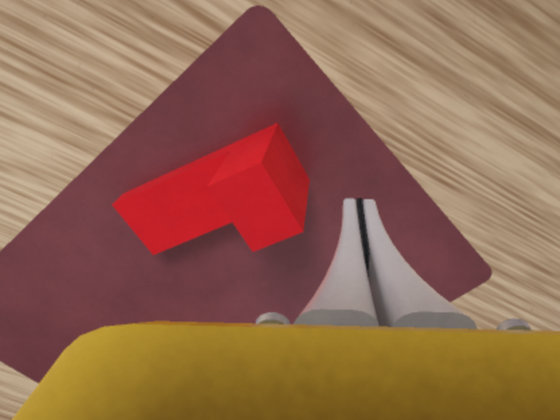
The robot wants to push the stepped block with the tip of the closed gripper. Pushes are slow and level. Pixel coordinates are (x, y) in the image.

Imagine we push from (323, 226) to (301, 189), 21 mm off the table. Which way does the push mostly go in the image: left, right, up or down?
up

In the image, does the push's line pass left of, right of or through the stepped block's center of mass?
Right of it

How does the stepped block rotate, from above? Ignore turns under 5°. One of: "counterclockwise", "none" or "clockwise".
counterclockwise
